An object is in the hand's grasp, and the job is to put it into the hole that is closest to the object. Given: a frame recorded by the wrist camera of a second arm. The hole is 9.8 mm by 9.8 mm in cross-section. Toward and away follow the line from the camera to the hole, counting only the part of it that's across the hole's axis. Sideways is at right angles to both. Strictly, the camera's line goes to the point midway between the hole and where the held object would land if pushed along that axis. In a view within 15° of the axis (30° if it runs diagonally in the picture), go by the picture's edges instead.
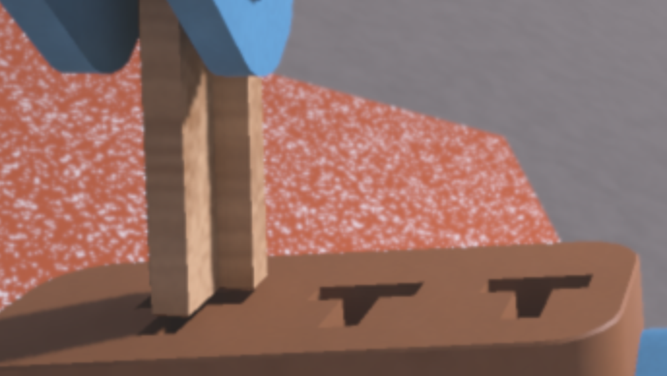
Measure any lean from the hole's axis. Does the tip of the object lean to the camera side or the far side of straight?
It leans to the far side, by 2°.
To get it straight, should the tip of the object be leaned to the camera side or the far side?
Lean it 2° to the camera side.
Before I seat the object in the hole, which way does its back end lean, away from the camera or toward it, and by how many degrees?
Toward the camera, by 2 degrees.
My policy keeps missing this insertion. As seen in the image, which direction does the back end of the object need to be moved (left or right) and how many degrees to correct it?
Left, 4 degrees
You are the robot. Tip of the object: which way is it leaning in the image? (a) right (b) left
b
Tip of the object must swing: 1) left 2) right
2
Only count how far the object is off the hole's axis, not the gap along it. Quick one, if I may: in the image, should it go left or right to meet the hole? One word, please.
left
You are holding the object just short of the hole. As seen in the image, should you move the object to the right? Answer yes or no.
No
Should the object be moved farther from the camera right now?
No
